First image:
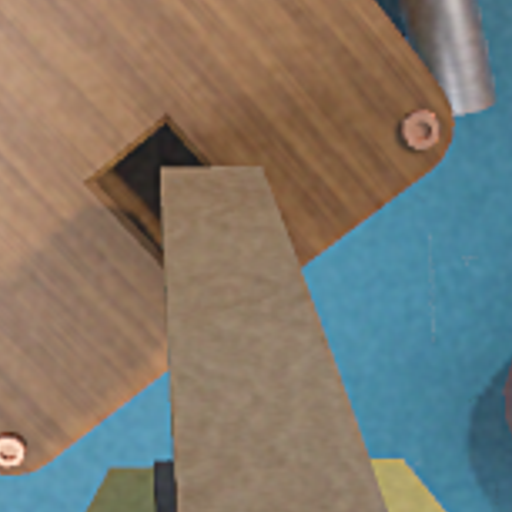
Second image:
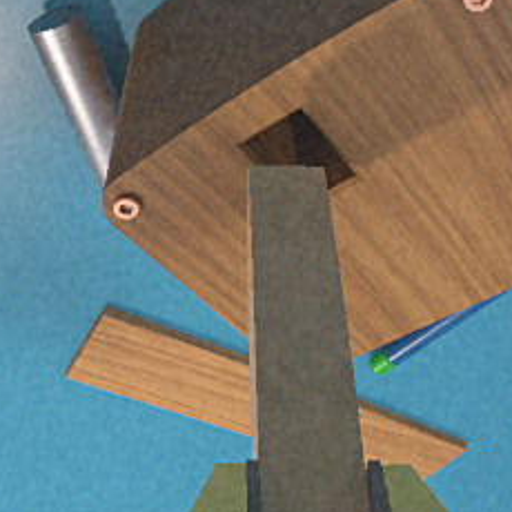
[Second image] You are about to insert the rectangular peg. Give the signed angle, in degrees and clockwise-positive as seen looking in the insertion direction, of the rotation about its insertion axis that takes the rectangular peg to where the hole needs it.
-38°

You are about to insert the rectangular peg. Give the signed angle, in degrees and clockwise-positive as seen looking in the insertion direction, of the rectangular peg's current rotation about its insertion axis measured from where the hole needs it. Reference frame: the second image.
+38°

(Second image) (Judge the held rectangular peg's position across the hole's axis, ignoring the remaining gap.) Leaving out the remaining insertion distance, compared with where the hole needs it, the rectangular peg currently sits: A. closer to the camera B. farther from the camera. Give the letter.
A

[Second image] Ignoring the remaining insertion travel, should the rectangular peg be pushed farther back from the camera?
Yes.

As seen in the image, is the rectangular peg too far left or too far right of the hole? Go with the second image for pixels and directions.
Too far left
